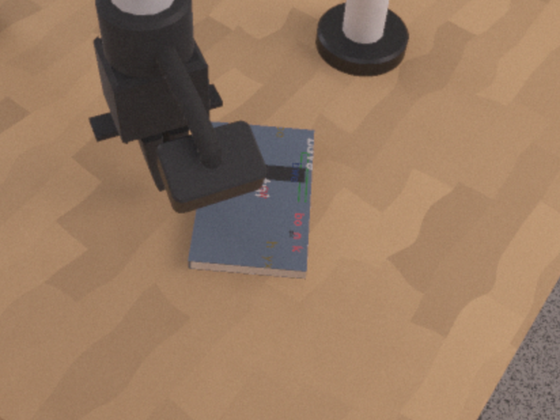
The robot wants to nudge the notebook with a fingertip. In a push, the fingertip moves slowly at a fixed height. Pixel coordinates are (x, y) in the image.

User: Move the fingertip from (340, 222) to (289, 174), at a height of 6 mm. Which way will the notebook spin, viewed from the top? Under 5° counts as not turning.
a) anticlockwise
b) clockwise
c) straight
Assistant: a
